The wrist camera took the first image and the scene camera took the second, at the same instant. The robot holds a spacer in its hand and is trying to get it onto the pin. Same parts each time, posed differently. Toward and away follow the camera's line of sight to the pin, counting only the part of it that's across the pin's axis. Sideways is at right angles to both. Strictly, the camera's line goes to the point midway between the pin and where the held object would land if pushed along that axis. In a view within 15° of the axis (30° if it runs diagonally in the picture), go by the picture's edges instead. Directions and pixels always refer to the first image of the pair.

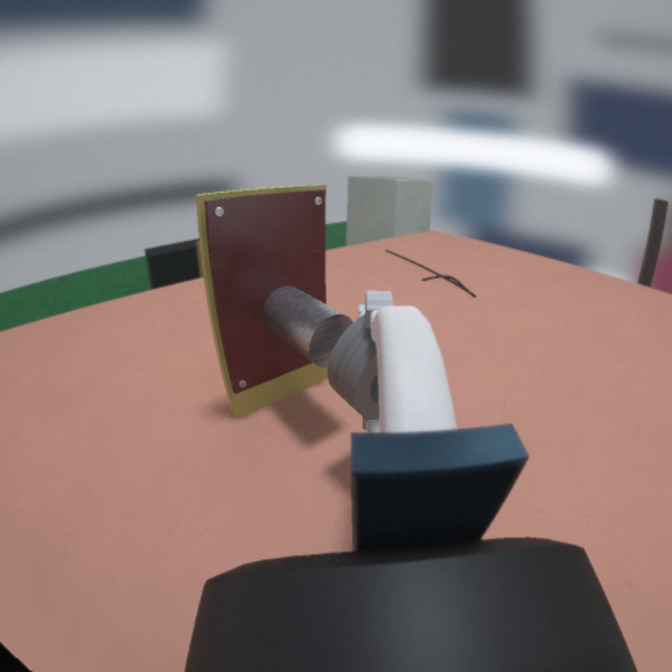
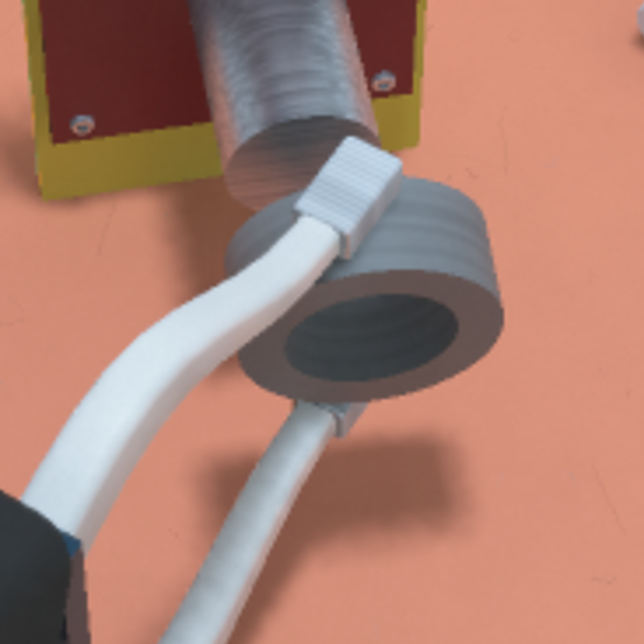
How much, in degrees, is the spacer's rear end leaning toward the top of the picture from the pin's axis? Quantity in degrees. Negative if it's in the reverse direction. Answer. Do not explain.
-5
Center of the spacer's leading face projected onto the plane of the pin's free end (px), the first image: (342, 337)
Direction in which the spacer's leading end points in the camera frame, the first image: [-0.67, -0.36, 0.65]

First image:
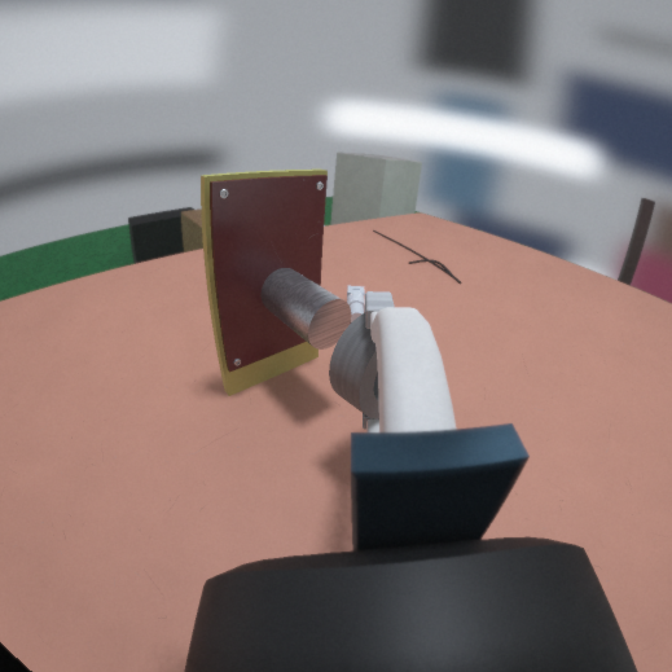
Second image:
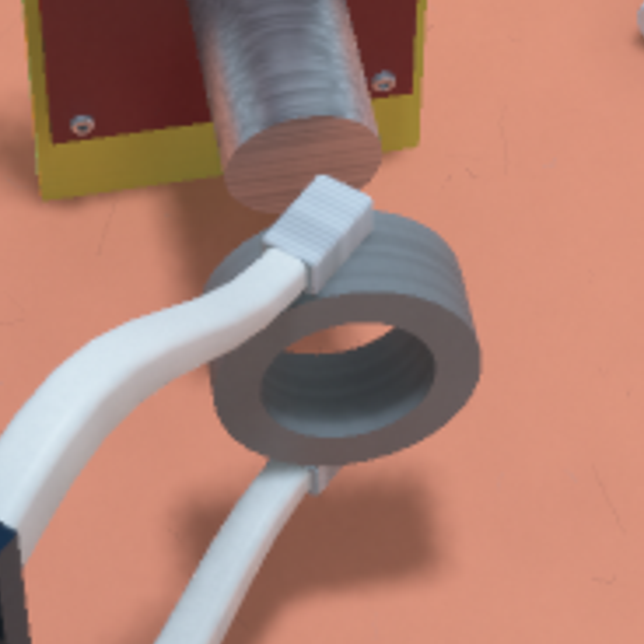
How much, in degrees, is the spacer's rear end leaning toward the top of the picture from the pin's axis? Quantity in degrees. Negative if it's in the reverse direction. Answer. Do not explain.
3
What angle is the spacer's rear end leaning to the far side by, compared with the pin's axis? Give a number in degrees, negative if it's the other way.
-5
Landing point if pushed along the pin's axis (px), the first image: (330, 328)
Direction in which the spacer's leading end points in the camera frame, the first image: [-0.71, -0.26, 0.65]
